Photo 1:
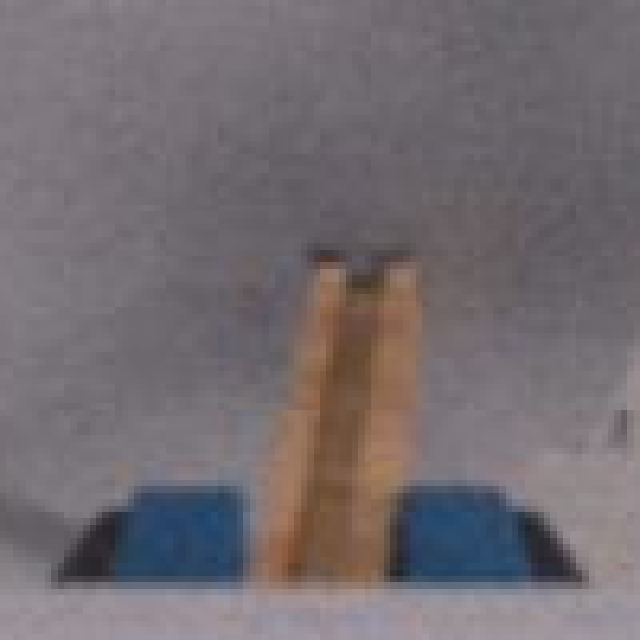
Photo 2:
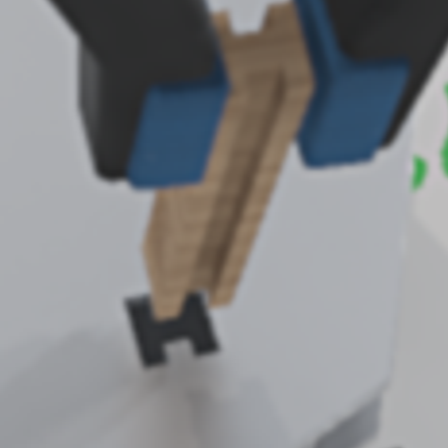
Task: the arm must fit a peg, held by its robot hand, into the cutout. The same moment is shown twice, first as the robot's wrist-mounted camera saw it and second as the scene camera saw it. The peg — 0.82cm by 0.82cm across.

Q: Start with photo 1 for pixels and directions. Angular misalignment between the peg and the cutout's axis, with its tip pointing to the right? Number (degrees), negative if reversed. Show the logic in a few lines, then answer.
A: Tip at (367, 310)
30 mm back along its center line: (344, 457)
If it were straight, that would be at (333, 389)
The difference has a component of 10.5 px to the right
At about 14.42 px/mm, that's 10.5 / 14.42 = 0.7 mm
Its rear end leans asin(0.7 / 30) = 1° that way, so its tip points to the left
Final answer: -1

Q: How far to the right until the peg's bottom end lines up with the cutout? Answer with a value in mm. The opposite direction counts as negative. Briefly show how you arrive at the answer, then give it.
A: Tip at (367, 310), cutout at (361, 299)
Gap along the axis ≈ 9.3 mm
Pushed straight in, it lands at (375, 291)
Its miss has a component of 14.7 px to the right
Scale that way ≈ 11.36 px/mm
Offset = 14.7 / 11.36 = 1.3 mm
Final answer: -1.3

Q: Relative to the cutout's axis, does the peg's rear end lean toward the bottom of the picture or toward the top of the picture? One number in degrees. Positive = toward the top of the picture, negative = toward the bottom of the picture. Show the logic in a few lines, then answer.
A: Tip at (367, 310)
30 mm back along its center line: (344, 457)
If it were straight, that would be at (333, 389)
The difference has a component of 69.2 px toward the bottom of the picture
At about 14.04 px/mm, that's 69.2 / 14.04 = 4.9 mm
Its rear end leans asin(4.9 / 30) = 9° that way, so its tip points toward the top of the picture
Final answer: -9

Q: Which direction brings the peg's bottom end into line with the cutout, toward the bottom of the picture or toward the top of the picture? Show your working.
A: Tip at (367, 310), cutout at (361, 299)
Gap along the axis ≈ 9.3 mm
Pushed straight in, it lands at (375, 291)
Its miss has a component of 8.4 px toward the top of the picture
Scale that way ≈ 11.16 px/mm
Offset = 8.4 / 11.16 = 0.8 mm
Final answer: Down

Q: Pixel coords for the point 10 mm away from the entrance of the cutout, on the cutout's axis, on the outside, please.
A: (351, 320)

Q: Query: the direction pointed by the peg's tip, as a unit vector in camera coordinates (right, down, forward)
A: [0.08, -0.49, 0.87]

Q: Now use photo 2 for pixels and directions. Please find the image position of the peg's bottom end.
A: (185, 276)

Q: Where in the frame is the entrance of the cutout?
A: (172, 325)

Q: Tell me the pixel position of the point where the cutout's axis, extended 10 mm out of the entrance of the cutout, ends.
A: (175, 281)

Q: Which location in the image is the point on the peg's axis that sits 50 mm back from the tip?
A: (244, 91)

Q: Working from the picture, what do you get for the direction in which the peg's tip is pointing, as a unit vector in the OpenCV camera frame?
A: [-0.12, 0.37, 0.92]

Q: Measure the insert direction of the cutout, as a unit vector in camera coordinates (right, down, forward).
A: [-0.06, 0.51, 0.86]

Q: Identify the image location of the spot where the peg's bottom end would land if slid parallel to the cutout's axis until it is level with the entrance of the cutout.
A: (182, 317)

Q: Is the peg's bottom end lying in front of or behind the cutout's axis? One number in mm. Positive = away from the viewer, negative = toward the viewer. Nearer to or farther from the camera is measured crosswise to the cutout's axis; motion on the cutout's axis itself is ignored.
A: 1.1

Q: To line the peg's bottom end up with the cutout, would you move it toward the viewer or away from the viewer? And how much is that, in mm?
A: Toward, 1.1 mm
